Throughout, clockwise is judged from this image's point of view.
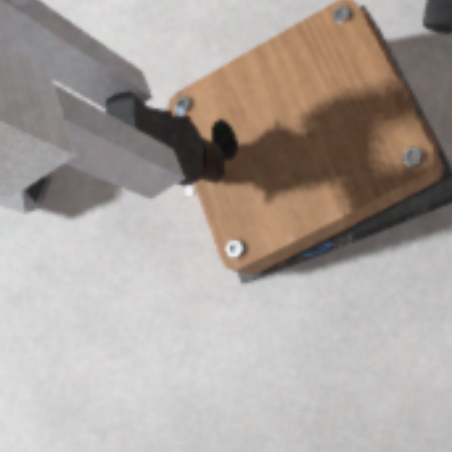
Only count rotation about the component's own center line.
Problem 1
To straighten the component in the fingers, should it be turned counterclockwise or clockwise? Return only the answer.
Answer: counterclockwise
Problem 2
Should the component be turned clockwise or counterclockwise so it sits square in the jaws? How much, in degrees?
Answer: counterclockwise, 22.2°
